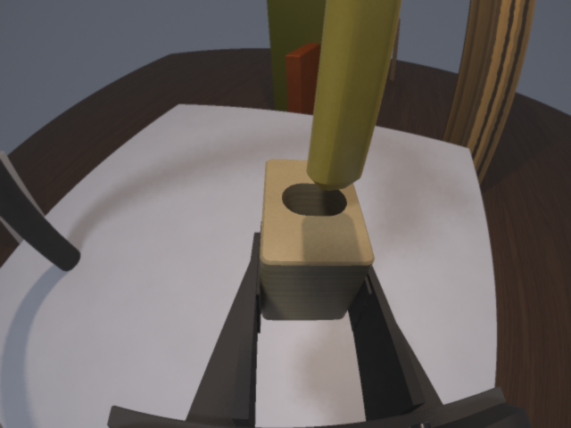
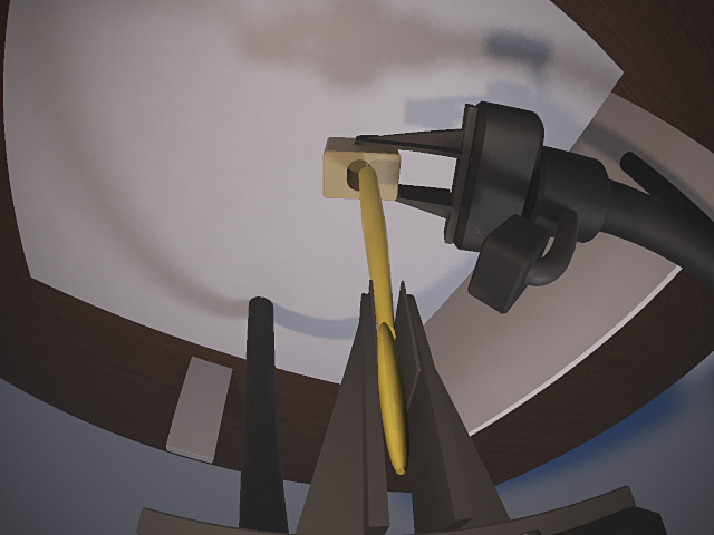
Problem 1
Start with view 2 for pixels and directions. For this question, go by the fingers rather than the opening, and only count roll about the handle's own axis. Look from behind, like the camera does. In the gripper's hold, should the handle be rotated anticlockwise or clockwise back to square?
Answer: It should be rotated clockwise by 15 degrees.

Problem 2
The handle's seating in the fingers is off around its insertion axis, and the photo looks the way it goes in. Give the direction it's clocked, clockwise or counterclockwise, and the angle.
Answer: counterclockwise, 15°

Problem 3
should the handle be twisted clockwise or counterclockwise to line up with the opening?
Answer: clockwise

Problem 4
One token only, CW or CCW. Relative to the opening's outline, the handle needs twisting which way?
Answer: CW

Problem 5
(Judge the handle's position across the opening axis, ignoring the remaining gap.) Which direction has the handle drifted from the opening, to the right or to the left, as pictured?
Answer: It has drifted to the right.

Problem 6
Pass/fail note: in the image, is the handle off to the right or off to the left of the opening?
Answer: Off to the right

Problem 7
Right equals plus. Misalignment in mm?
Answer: 5.3 mm

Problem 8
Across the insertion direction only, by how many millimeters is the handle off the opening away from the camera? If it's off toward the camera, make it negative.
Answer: -2.4 mm
